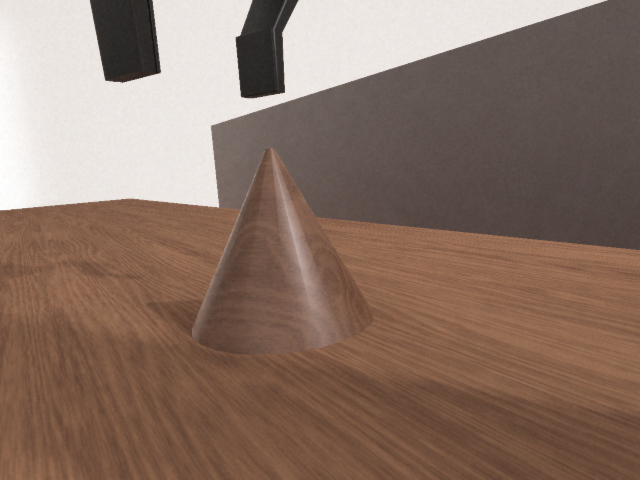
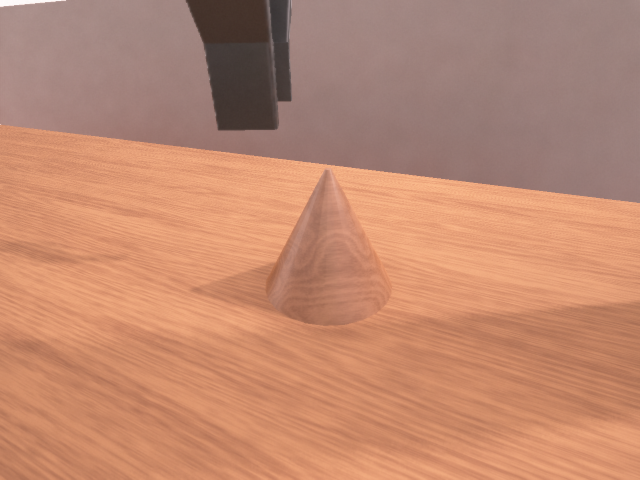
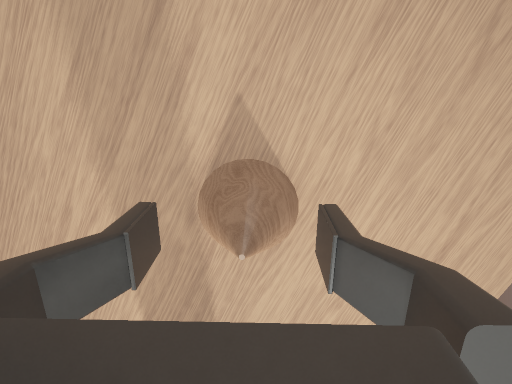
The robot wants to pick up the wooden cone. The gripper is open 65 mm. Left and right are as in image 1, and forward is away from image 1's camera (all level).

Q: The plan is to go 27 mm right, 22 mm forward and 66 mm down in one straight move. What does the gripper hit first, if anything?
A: The wooden cone
